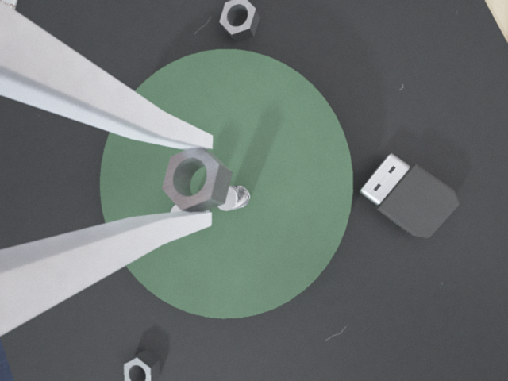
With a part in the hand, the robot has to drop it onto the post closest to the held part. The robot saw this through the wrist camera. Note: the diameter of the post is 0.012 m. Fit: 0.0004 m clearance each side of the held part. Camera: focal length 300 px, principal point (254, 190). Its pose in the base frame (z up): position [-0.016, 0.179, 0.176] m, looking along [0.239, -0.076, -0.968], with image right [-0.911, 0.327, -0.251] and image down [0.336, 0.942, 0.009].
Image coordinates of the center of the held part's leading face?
(205, 183)

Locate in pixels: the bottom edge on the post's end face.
(225, 210)

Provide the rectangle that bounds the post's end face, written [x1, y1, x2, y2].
[213, 185, 237, 210]

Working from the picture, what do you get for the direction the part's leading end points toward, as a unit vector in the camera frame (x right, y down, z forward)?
[0.37, 0.19, 0.91]

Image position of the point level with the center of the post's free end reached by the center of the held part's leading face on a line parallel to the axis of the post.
(235, 184)

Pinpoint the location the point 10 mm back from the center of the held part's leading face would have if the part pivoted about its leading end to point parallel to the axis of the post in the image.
(193, 183)

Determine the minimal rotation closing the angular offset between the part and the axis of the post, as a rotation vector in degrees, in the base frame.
[-14, -3, 0]

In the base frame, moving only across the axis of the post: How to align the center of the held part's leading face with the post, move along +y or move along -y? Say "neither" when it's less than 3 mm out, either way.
+y

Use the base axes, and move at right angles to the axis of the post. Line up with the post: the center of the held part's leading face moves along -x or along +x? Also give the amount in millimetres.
7 mm +x

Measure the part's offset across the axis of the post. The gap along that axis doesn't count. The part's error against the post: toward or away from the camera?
Toward

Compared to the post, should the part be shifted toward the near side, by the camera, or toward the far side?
Toward the far side, 5 mm.

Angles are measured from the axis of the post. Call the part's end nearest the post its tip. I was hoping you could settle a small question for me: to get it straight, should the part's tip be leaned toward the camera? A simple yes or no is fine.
No

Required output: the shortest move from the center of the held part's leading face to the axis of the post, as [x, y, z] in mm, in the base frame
[6.7, 4.3, 0.0]

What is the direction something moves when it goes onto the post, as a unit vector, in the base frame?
[0.00, 0.00, -1.00]

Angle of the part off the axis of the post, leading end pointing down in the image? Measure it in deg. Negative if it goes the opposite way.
11.9

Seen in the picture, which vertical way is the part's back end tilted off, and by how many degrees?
Up, 11.9°

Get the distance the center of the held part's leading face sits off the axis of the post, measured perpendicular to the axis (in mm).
8
